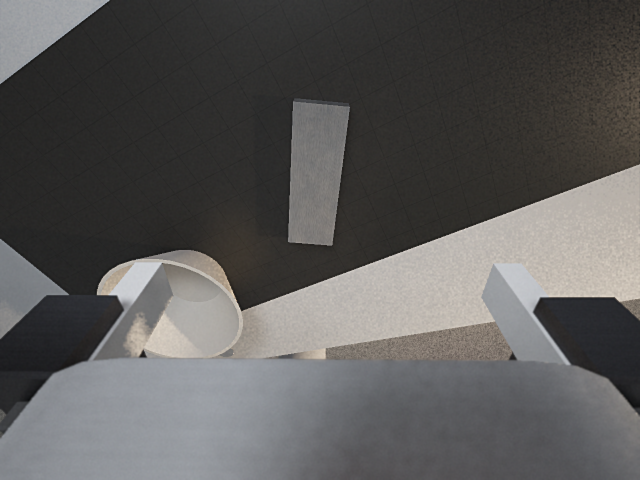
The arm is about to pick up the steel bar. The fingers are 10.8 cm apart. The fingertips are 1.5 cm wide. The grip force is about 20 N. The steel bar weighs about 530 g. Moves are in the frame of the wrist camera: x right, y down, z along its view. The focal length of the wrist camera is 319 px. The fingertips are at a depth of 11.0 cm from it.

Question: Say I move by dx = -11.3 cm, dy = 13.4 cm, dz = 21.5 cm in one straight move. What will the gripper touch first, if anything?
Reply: Nothing

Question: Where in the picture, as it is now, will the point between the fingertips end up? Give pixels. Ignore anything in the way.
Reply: [210, 384]
